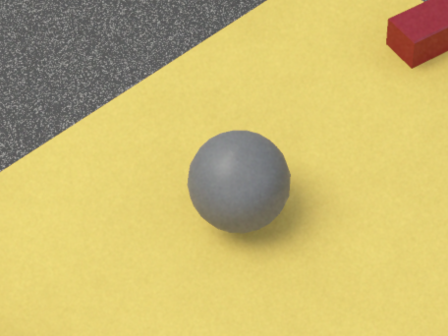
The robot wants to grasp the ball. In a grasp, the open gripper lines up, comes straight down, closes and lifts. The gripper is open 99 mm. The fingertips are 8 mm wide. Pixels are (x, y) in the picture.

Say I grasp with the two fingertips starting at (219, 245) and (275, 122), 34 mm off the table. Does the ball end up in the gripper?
Yes.
